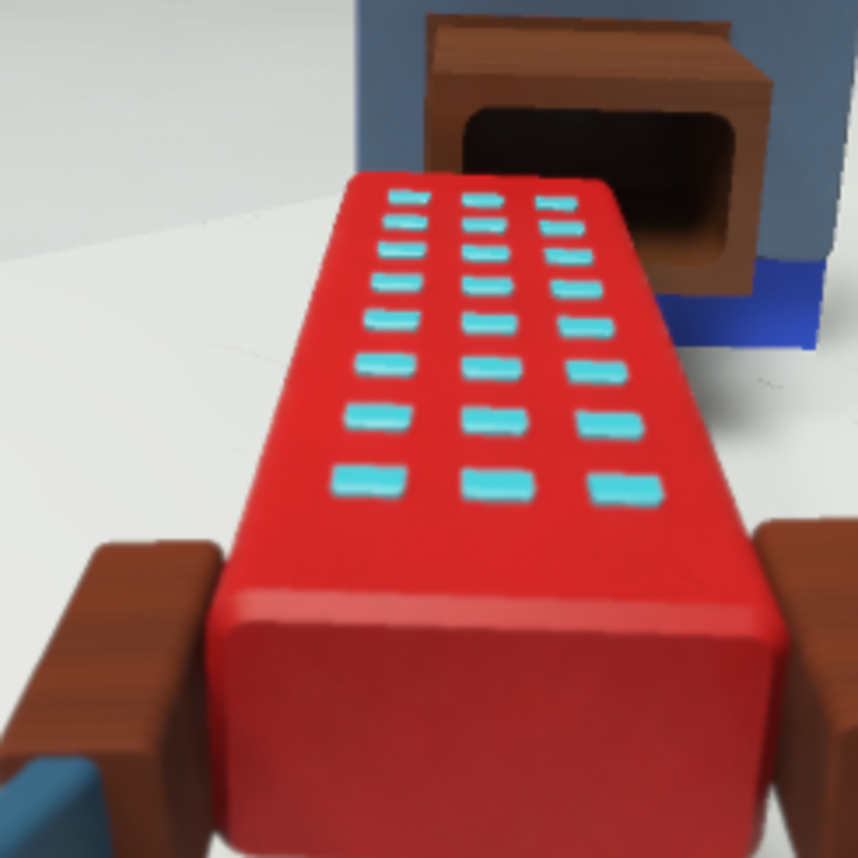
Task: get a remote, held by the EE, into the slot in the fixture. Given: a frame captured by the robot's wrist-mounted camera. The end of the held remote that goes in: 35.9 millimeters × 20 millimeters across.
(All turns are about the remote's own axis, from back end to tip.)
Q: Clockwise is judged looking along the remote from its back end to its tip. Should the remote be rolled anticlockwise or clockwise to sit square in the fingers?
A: anticlockwise
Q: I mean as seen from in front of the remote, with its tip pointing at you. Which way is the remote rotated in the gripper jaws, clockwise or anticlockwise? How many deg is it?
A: 4° anticlockwise
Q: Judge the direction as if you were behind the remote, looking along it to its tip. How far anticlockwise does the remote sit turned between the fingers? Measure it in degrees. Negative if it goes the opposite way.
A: -4
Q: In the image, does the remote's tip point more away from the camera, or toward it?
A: away
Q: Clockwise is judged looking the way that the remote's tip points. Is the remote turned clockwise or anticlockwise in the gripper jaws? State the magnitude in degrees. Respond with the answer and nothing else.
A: 4° clockwise
